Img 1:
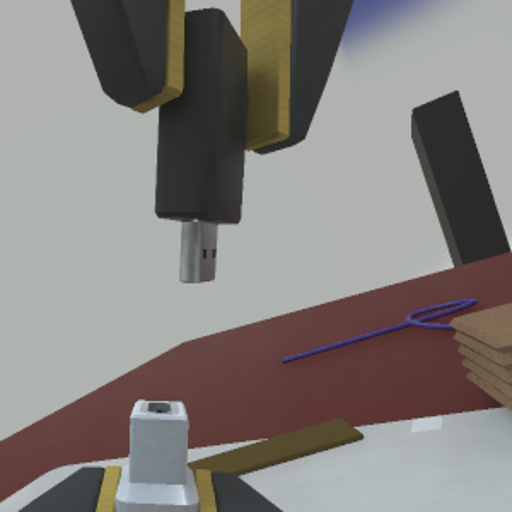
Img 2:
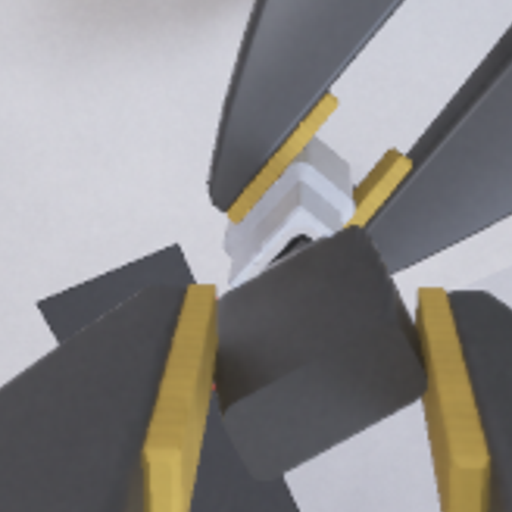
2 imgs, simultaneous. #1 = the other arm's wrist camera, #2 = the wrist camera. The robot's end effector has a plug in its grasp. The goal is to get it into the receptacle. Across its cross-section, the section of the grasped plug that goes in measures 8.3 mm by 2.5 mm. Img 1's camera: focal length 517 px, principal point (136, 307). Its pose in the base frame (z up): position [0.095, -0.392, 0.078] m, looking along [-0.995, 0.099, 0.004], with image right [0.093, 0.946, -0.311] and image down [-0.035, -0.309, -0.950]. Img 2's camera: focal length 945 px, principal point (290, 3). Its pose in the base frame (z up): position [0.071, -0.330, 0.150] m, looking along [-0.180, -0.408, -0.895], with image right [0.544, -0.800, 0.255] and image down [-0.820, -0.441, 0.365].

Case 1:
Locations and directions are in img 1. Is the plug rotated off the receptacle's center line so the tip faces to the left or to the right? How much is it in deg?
Left, 1°
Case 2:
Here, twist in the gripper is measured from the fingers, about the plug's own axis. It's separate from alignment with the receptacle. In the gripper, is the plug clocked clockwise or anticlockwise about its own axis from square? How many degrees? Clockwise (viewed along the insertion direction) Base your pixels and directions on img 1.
Anticlockwise, 28°
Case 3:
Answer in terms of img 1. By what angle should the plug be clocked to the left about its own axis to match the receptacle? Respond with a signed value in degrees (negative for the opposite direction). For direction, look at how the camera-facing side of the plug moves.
-21
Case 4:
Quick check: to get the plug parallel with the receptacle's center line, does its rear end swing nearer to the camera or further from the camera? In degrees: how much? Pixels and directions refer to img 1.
Further, 9°
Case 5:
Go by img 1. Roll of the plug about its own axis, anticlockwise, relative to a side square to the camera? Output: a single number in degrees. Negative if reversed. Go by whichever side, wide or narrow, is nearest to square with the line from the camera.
-17
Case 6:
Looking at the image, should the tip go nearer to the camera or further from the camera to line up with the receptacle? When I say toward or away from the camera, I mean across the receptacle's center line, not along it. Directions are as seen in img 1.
Further
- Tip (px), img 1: (197, 281)
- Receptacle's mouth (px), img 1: (159, 407)
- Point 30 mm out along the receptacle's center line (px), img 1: (165, 181)
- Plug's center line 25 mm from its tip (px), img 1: (209, 58)
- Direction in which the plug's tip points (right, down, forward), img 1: [-0.04, 0.99, 0.12]
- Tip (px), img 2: (297, 262)
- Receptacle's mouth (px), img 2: (285, 264)
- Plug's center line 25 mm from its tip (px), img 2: (322, 385)
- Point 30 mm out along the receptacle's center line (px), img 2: (271, 434)
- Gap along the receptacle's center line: 16.1 mm
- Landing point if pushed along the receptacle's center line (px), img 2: (301, 195)
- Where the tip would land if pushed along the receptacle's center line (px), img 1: (194, 418)
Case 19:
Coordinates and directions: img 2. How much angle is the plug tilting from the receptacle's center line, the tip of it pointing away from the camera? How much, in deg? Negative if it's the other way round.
+8
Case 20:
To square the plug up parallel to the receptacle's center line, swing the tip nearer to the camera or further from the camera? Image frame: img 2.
Nearer
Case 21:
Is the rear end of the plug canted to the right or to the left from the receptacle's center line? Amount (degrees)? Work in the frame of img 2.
Right, 5°
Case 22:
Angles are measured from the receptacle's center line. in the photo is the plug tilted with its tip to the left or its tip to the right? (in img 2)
left
